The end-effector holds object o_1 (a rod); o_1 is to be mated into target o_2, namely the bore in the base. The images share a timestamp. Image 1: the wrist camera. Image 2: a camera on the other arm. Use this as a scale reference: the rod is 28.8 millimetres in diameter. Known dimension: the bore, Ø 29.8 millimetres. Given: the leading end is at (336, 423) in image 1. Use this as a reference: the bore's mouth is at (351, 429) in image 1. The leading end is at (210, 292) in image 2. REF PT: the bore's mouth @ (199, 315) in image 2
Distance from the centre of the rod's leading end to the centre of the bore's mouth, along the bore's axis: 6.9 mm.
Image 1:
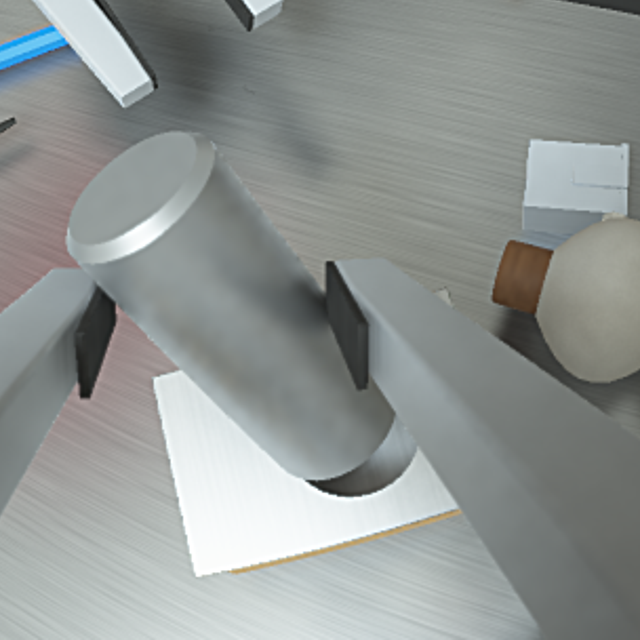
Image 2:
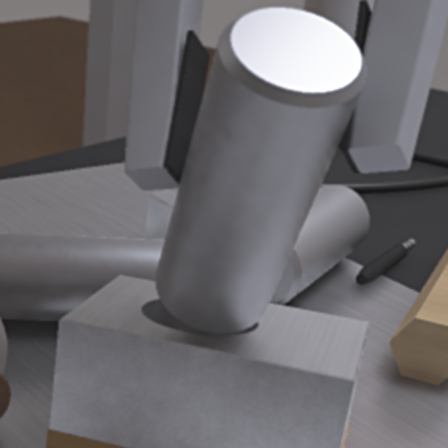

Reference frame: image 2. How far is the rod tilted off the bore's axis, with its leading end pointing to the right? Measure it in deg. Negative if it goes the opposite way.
-7

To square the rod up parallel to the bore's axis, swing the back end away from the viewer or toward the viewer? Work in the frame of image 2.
Away

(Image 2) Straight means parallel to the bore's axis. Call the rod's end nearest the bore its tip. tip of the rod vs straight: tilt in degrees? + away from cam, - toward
+33°

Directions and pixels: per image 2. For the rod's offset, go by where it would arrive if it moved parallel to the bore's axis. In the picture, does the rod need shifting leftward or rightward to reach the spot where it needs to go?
It needs shifting leftward.

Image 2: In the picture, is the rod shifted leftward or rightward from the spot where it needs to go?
It's shifted rightward.

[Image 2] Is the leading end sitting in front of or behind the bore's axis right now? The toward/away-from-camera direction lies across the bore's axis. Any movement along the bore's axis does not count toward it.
In front

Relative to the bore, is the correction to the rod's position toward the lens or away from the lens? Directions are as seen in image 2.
Away from the lens
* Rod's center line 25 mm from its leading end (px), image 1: (276, 356)
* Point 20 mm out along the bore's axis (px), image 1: (339, 418)
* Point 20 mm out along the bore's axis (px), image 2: (211, 238)
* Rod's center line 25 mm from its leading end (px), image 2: (235, 221)
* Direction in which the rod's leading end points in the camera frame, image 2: [-0.12, 0.56, 0.82]
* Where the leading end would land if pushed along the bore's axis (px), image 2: (206, 318)
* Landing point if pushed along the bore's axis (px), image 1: (340, 427)

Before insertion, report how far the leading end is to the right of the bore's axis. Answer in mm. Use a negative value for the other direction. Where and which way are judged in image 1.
-2.3

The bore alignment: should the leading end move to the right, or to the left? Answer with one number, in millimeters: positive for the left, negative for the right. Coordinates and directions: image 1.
-2.3

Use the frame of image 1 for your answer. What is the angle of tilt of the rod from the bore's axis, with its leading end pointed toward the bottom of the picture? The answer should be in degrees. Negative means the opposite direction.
26

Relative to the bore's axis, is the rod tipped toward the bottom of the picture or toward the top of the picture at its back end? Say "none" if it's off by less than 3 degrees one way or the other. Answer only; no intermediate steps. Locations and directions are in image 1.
Up
